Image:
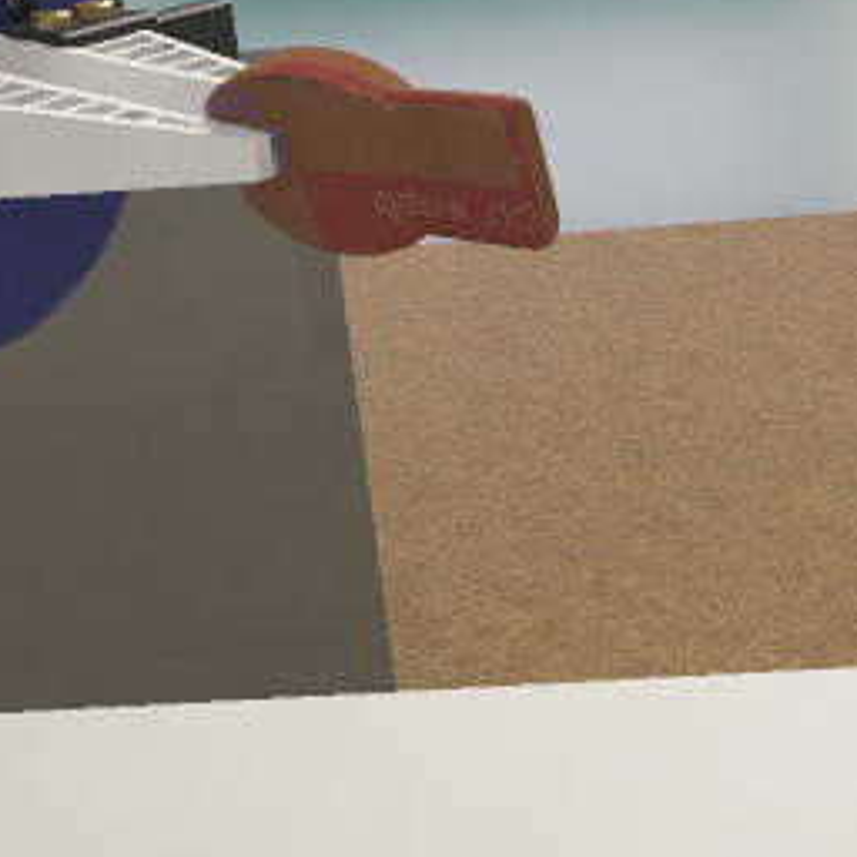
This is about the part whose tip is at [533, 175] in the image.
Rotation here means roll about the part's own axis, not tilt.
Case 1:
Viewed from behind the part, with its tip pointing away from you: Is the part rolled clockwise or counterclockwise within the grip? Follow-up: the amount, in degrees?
clockwise, 14°
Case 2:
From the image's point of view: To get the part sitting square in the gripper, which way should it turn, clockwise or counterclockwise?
clockwise
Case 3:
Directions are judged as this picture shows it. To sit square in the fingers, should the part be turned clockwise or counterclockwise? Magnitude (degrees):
clockwise, 14°
